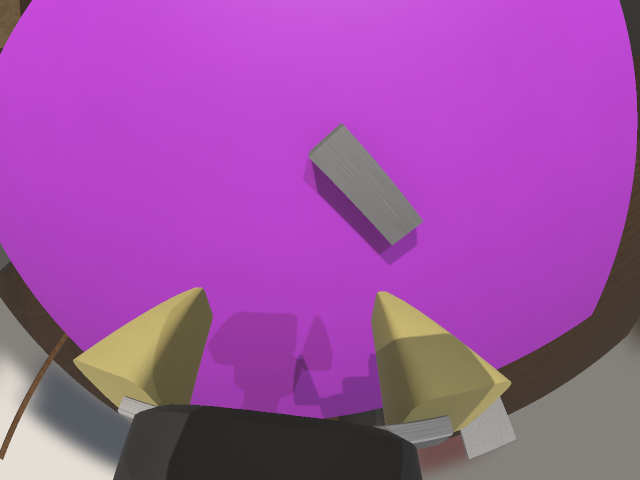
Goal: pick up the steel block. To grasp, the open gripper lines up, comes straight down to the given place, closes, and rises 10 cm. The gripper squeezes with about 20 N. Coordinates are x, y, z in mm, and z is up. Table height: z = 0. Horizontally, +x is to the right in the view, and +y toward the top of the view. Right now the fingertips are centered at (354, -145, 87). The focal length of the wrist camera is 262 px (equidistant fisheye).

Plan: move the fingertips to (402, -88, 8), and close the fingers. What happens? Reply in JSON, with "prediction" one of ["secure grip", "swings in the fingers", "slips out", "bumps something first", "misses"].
{"prediction": "bumps something first"}

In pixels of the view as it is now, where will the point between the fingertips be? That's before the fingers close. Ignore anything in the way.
(386, 122)
